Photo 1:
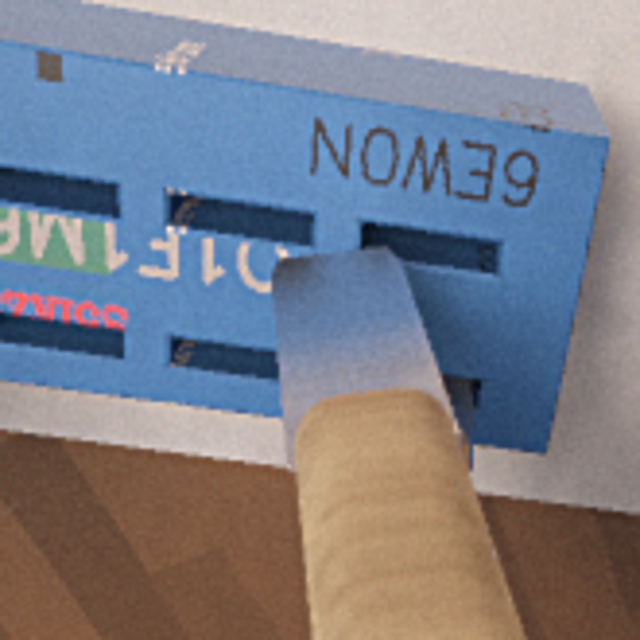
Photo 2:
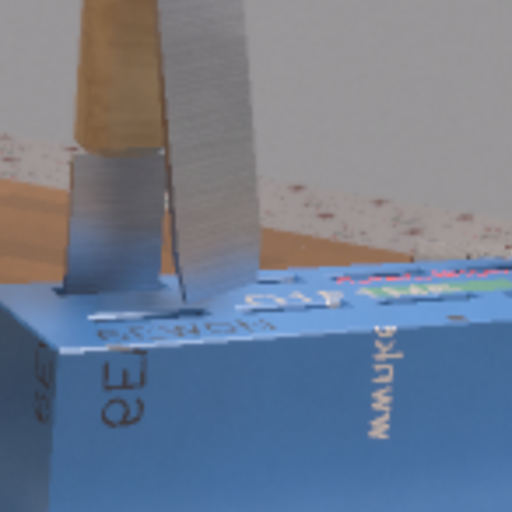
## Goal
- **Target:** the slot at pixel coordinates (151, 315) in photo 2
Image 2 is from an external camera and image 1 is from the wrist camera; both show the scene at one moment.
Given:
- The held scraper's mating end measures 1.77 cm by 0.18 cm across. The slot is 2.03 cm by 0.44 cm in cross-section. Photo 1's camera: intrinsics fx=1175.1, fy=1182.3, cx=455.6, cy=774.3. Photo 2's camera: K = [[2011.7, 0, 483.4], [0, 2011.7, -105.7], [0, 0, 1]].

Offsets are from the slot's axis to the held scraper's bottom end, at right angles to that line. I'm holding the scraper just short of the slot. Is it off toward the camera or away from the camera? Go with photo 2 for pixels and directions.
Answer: It's off away from the camera.
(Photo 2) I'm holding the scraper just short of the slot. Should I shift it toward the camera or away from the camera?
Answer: I should shift it toward the camera.
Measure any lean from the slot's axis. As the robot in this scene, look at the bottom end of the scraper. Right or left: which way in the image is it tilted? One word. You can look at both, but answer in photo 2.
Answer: right
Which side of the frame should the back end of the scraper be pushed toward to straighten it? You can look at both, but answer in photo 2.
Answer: Right
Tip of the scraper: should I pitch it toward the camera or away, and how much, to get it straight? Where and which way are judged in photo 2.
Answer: Toward, 3°
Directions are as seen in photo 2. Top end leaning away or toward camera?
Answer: toward
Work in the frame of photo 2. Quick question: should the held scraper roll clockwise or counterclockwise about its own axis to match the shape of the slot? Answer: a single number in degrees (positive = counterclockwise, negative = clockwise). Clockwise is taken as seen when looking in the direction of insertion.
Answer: -12
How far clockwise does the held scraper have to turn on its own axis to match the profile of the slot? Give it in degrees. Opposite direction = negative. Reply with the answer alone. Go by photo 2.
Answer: 12
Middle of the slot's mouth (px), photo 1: [430, 249]
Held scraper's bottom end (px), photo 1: [332, 256]
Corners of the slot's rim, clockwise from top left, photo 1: [361, 222], [503, 244], [498, 276], [358, 255]
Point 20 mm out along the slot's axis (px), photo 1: [428, 295]
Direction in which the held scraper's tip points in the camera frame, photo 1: [-0.15, -0.65, 0.75]
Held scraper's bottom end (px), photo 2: [221, 293]
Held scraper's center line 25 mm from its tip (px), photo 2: [210, 155]
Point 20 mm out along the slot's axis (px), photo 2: [158, 200]
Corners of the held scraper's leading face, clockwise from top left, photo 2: [184, 303], [254, 282], [257, 283], [187, 304]
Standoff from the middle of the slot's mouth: 3 mm
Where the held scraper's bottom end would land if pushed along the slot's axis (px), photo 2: [220, 308]
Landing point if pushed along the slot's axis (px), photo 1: [334, 250]
